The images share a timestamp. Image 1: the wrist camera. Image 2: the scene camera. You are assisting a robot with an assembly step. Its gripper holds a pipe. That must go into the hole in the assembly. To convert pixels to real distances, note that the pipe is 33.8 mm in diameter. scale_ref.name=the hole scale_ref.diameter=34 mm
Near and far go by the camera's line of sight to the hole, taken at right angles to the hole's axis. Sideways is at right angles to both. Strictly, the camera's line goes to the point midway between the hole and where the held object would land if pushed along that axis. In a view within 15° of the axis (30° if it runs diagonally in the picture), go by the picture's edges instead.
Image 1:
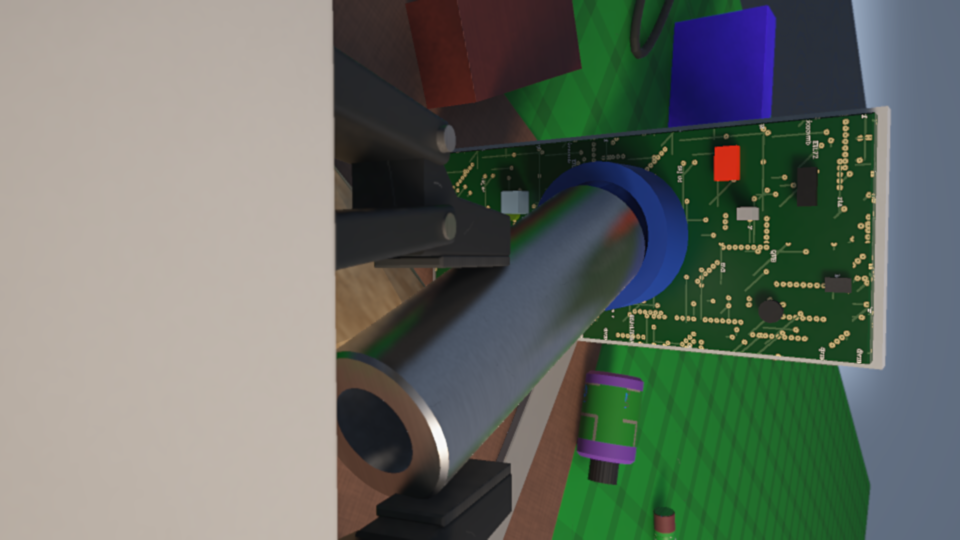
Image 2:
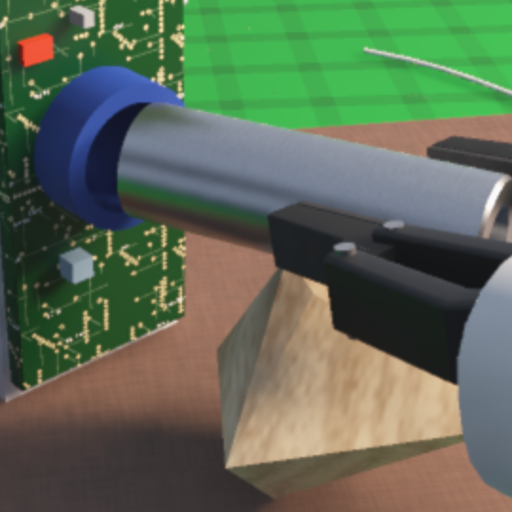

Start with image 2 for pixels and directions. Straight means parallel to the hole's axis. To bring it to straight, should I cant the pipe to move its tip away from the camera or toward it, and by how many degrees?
Tip away from the camera, 16°
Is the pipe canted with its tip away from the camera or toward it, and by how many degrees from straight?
Tip toward the camera, 16°
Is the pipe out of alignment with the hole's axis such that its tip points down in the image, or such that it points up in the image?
down
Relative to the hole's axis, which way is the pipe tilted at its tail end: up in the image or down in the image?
up
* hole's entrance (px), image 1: (595, 236)
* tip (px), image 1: (589, 240)
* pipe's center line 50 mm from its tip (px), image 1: (503, 316)
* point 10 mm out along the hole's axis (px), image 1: (579, 237)
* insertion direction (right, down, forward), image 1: [0.59, -0.05, 0.81]
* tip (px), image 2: (148, 160)
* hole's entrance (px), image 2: (132, 158)
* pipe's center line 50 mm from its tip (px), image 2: (312, 199)
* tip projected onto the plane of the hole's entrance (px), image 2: (134, 153)
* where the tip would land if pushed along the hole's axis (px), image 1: (599, 239)
